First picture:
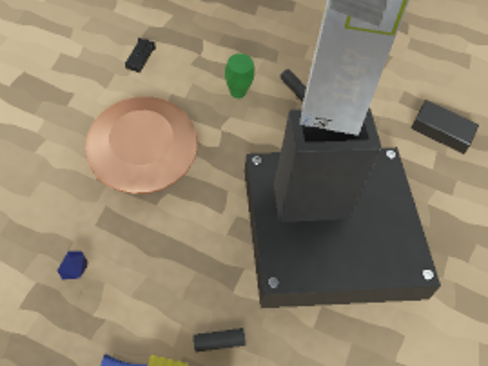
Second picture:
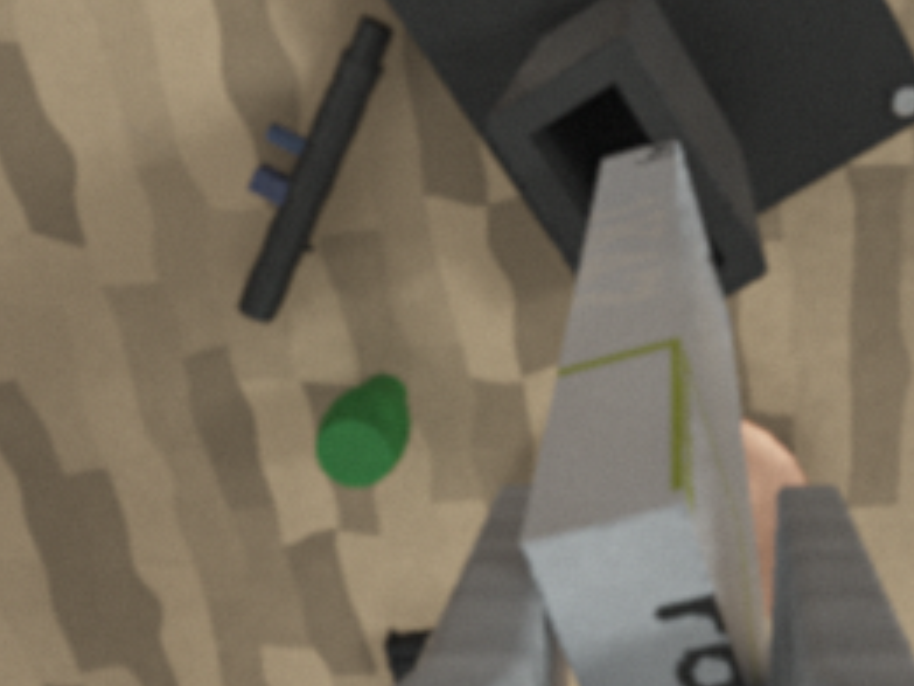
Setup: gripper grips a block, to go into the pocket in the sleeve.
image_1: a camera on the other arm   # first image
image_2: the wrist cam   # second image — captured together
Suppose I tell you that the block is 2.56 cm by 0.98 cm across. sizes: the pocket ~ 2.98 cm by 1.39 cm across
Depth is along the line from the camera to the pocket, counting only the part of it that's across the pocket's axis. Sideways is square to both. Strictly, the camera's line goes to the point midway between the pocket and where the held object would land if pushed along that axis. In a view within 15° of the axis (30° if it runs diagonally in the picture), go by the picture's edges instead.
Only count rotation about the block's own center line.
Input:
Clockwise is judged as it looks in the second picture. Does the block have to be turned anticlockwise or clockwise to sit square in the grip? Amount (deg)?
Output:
16.2° clockwise
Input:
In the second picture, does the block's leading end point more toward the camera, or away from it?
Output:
Away
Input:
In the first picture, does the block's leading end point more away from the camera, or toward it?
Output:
Away
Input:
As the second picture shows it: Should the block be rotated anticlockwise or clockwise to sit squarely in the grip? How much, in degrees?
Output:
16.2° clockwise
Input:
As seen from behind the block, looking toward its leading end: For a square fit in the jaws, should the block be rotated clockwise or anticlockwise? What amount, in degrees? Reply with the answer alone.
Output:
16.2° clockwise
